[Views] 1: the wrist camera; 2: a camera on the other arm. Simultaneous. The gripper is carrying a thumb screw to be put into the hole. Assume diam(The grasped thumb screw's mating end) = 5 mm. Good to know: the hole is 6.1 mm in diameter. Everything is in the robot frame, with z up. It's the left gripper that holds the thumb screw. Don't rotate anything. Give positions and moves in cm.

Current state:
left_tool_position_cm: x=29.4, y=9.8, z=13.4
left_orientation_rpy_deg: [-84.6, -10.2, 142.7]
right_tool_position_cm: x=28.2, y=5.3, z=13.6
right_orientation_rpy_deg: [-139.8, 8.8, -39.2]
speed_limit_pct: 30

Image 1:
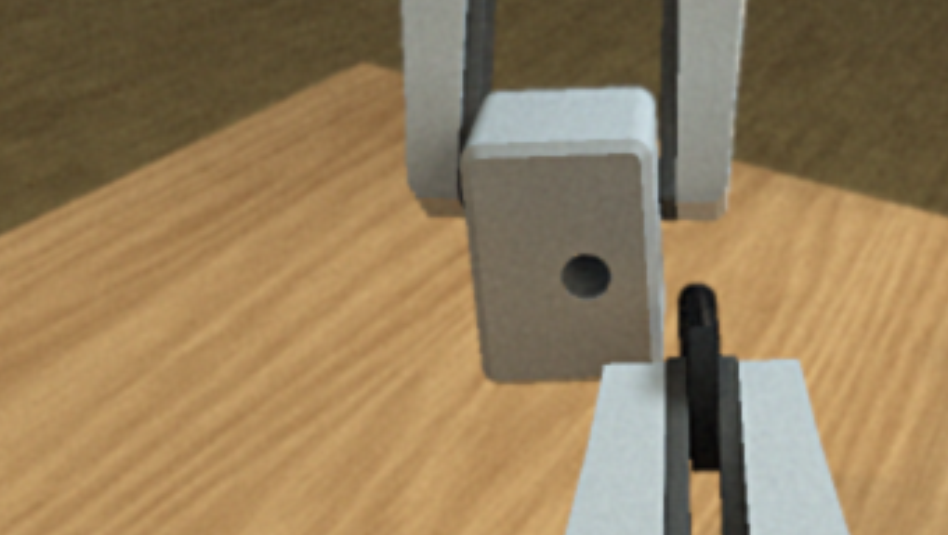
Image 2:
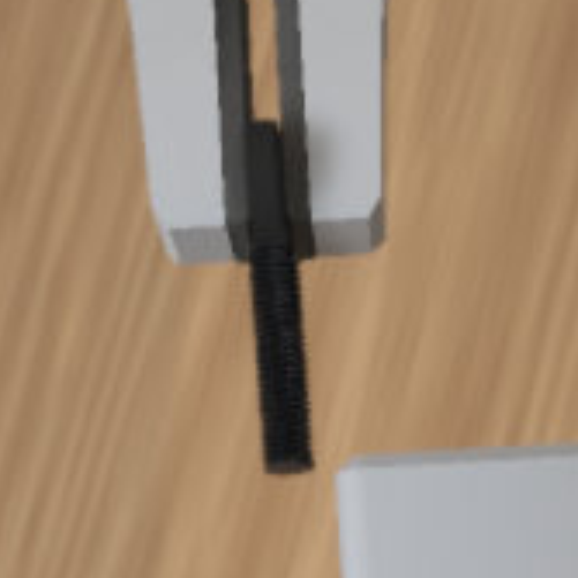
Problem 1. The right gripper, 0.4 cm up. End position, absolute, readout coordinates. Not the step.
x=28.2, y=5.3, z=14.0
